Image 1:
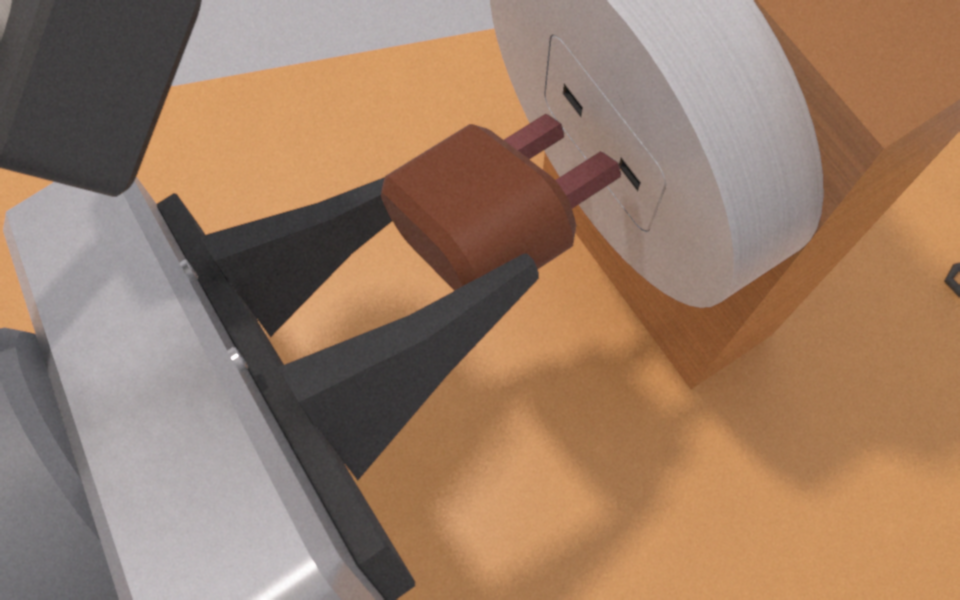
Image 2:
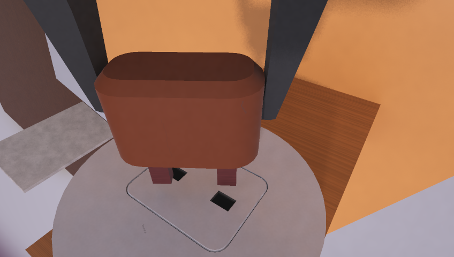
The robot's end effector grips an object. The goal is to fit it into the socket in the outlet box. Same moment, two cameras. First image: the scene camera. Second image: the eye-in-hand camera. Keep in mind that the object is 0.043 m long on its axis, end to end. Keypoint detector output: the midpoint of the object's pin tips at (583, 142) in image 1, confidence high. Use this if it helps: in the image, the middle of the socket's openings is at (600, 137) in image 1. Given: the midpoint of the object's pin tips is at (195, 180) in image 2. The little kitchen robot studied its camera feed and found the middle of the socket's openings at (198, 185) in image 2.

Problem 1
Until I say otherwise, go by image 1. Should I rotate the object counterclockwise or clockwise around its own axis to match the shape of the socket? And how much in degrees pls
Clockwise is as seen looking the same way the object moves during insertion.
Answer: Clockwise, 32 degrees

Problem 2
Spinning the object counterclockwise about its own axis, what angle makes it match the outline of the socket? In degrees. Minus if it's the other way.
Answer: -32

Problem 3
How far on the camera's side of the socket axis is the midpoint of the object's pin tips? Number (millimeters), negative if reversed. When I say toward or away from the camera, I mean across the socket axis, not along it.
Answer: 1.5

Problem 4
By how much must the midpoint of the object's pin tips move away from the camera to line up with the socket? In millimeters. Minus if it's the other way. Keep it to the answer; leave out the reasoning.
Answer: 1.5

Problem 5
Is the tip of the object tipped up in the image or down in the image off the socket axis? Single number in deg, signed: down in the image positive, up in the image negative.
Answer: -1

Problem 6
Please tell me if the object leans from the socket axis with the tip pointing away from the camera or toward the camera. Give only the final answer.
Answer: Away

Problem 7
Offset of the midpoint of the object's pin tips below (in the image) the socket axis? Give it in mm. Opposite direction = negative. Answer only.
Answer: -0.9

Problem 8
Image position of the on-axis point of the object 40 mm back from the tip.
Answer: (434, 237)

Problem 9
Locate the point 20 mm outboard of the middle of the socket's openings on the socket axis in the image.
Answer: (526, 182)

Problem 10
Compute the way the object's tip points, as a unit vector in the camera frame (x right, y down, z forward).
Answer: [0.82, -0.54, 0.20]

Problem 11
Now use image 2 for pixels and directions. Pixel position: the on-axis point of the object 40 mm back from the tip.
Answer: (181, 77)

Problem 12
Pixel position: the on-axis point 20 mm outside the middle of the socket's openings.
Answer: (195, 145)

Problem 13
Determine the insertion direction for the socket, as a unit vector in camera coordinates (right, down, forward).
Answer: [-0.03, 0.77, 0.64]

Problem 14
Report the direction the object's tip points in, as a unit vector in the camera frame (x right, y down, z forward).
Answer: [0.01, 0.76, 0.65]

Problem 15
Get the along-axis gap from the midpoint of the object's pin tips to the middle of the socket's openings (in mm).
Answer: 4.6 mm

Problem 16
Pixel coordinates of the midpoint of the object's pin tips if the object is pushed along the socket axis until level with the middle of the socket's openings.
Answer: (195, 189)

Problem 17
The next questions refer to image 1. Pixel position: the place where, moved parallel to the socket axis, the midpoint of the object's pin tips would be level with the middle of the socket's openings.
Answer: (600, 132)

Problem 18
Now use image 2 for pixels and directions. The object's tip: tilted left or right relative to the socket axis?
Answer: Right
